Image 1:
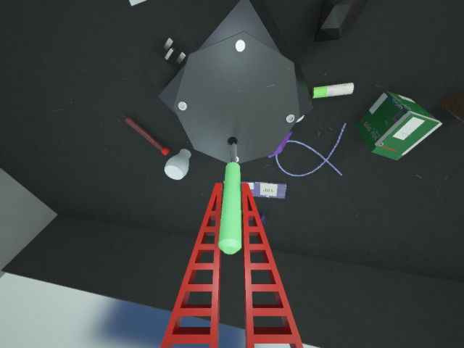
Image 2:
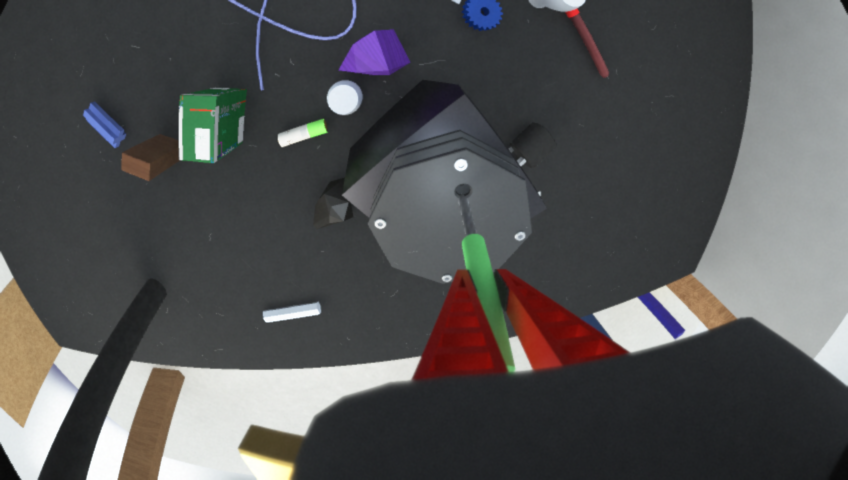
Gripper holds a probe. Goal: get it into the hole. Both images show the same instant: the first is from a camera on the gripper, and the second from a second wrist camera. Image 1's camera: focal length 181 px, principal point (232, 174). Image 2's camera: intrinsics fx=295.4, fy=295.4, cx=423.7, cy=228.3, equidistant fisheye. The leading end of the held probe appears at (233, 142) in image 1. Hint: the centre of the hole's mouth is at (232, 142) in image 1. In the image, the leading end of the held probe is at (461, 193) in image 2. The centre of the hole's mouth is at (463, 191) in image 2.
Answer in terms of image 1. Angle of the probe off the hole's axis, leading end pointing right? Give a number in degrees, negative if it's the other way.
1
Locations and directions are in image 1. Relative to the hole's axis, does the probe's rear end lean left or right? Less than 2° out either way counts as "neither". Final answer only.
neither
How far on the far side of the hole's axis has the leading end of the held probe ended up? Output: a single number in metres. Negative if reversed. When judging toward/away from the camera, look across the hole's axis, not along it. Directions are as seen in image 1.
0.000
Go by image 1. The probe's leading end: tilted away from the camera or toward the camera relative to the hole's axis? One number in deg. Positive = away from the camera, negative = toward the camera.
0
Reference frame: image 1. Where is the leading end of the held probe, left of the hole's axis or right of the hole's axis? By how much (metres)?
right, 0.001 m
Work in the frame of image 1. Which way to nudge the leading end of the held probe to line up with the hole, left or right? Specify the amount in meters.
left, 0.001 m
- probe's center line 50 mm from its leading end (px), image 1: (232, 178)
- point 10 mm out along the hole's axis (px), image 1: (232, 147)
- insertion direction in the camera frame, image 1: [0.01, -0.58, 0.82]
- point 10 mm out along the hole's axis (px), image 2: (465, 202)
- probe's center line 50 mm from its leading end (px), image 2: (477, 262)
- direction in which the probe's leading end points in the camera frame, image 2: [-0.03, -0.63, 0.78]
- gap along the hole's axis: 0.002 m
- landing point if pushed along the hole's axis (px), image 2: (461, 191)
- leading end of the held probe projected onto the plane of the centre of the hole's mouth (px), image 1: (233, 141)
